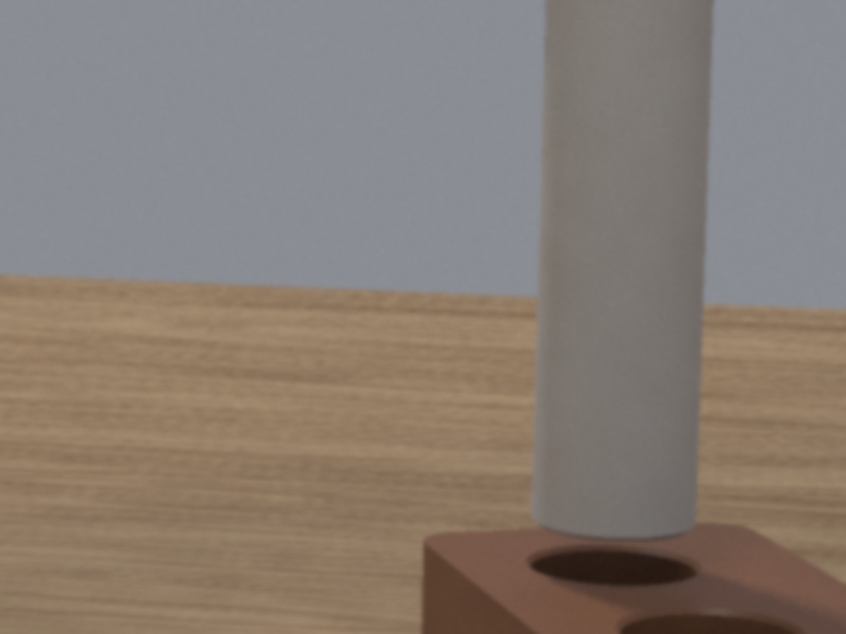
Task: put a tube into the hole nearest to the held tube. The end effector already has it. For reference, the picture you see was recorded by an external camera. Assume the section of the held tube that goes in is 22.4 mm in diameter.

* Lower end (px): (613, 525)
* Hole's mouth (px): (613, 564)
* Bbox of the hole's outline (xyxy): [530, 545, 697, 584]
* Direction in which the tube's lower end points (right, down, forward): [-0.02, 0.99, 0.12]
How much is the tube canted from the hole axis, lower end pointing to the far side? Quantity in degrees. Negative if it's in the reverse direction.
0.0
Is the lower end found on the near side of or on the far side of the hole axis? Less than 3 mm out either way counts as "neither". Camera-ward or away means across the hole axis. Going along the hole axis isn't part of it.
Near side
